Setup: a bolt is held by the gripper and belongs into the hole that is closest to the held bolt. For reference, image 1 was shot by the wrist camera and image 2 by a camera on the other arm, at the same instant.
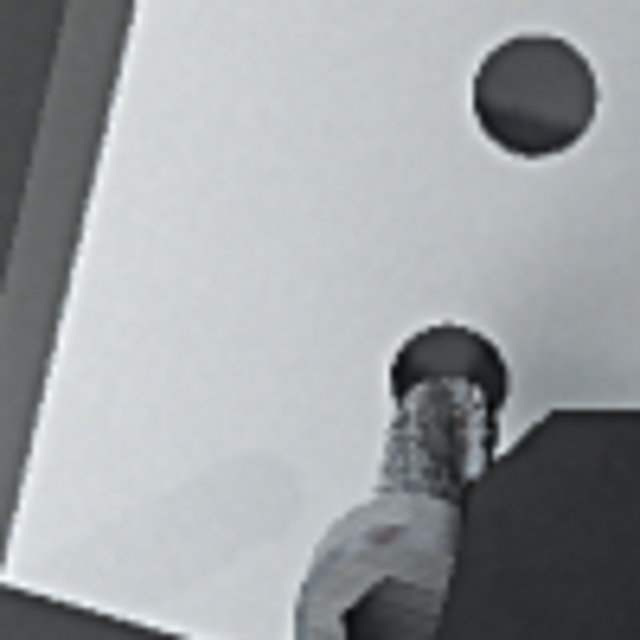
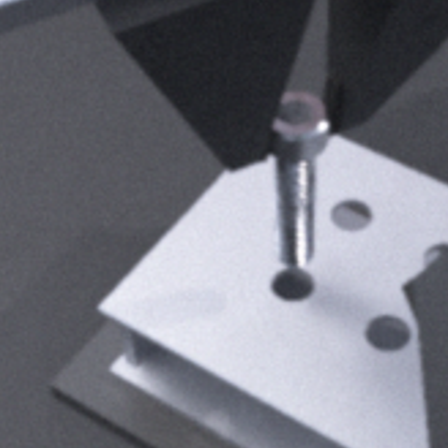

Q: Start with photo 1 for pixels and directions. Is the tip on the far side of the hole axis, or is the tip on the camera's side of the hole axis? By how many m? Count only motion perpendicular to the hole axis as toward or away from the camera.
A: 0.000 m

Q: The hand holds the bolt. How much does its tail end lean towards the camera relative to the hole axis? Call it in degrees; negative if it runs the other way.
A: 0

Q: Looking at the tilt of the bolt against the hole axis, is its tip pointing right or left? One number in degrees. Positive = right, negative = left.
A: 0
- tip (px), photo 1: [445, 428]
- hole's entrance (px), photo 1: [448, 382]
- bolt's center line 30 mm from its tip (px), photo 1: [413, 575]
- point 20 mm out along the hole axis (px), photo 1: [430, 462]
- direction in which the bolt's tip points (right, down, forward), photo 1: [0.12, -0.30, 0.95]
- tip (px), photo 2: [294, 253]
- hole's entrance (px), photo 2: [292, 284]
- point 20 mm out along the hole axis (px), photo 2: [293, 221]
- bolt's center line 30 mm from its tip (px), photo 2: [294, 149]
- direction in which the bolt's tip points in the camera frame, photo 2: [0.06, 0.57, 0.82]
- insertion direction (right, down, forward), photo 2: [0.06, 0.57, 0.82]
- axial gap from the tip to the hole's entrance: 0.011 m
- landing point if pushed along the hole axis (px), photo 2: [294, 286]
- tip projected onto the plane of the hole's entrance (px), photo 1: [454, 387]
